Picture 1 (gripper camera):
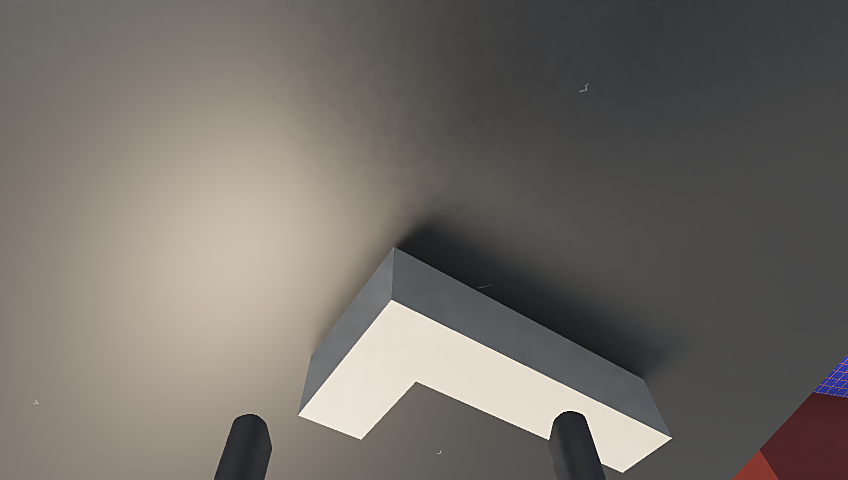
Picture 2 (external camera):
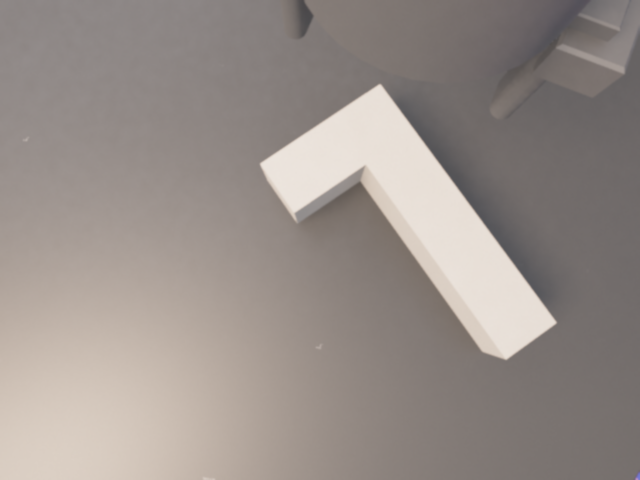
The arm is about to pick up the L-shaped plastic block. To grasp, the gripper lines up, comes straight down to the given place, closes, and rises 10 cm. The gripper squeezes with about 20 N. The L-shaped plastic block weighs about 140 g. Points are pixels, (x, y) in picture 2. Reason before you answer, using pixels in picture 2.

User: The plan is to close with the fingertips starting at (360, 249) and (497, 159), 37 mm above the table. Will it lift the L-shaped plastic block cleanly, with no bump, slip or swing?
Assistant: Way in: clear.
Between the pads: nothing. They close 6 mm short of it.
Answer: No
